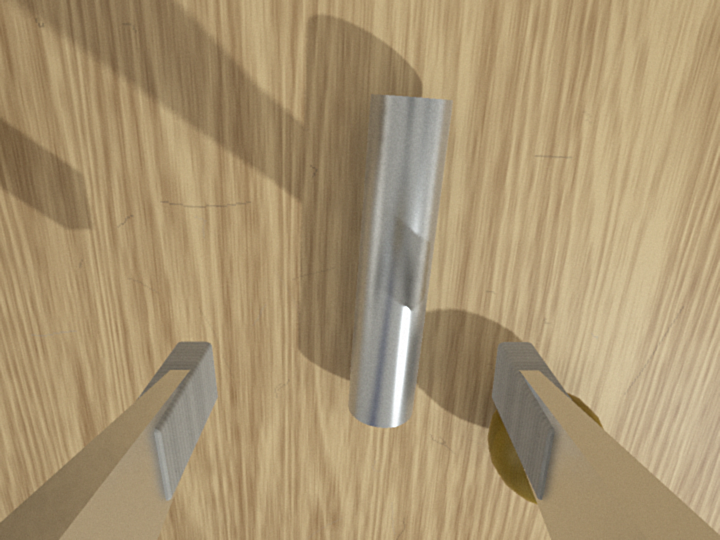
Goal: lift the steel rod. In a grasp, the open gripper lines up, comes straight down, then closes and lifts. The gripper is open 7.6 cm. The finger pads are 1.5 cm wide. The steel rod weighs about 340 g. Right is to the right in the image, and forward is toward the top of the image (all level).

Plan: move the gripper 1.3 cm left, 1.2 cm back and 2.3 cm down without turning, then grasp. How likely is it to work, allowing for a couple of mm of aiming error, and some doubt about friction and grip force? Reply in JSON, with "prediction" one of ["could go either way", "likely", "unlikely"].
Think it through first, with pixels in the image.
Open fingertips: (199, 363) and (432, 363)
Their height above the table: 1.8 cm
Way in: clear.
The fingers overlap it by 0.5 cm from their tips.
They only catch its edge, so the first finger pushes it aside.
Answer: {"prediction": "unlikely"}
